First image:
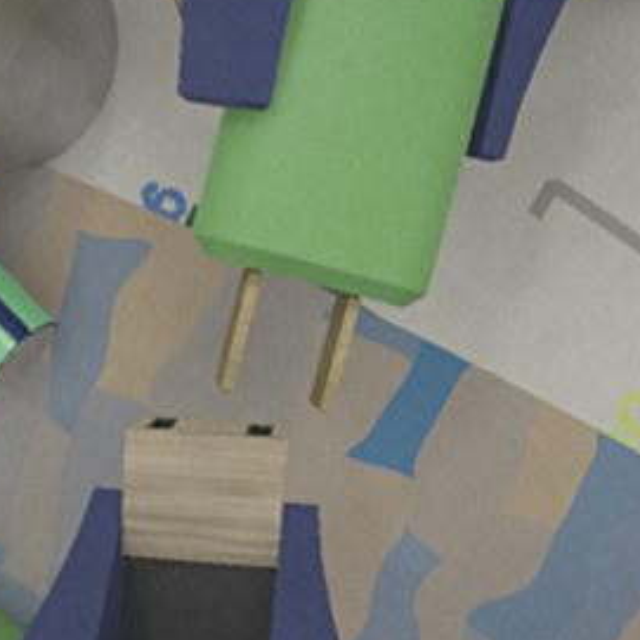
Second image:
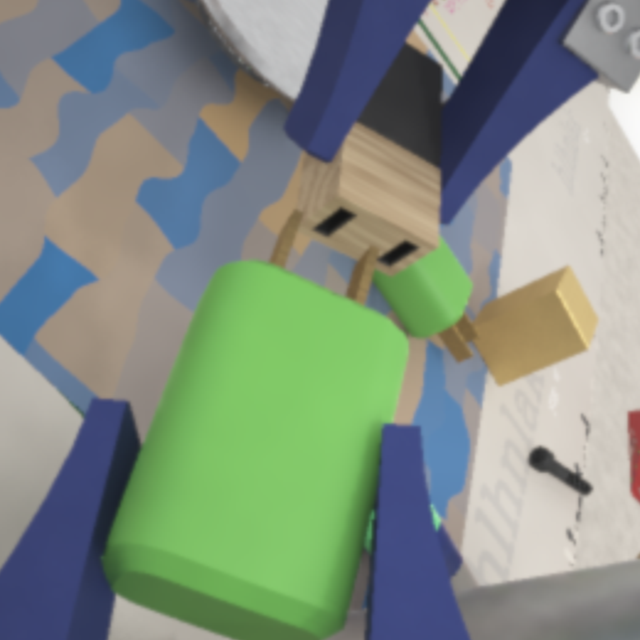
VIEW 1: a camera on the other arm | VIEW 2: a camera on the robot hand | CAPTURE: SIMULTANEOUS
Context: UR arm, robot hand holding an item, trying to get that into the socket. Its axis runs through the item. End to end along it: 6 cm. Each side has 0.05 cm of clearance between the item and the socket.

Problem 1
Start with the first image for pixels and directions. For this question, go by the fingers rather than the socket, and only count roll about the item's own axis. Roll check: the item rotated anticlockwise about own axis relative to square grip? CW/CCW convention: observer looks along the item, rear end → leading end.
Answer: No
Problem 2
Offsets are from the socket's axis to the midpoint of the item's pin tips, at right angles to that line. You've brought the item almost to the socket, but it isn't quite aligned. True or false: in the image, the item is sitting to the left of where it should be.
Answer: False
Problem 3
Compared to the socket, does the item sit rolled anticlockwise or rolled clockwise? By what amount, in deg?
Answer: Anticlockwise, 13°
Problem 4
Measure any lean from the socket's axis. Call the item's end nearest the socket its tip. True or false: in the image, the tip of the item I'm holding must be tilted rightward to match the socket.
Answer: True
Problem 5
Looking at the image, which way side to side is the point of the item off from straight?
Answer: Left
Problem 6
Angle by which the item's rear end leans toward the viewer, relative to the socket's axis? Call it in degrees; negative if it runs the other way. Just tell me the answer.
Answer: 1
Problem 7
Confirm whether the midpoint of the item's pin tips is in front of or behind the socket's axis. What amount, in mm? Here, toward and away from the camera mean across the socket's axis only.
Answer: In front, 2.0 mm
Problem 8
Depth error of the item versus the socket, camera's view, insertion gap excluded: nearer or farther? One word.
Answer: nearer
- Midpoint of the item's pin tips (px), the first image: (271, 398)
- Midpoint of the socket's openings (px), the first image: (210, 426)
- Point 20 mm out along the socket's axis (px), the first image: (220, 271)
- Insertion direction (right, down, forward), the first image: [-0.07, 0.97, 0.23]
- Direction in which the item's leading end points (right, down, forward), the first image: [-0.25, 0.94, 0.23]
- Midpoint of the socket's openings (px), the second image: (366, 238)
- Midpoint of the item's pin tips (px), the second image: (330, 238)
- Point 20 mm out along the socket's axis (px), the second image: (357, 348)
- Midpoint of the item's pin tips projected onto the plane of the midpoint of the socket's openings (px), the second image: (332, 215)
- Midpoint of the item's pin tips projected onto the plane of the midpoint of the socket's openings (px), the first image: (269, 433)
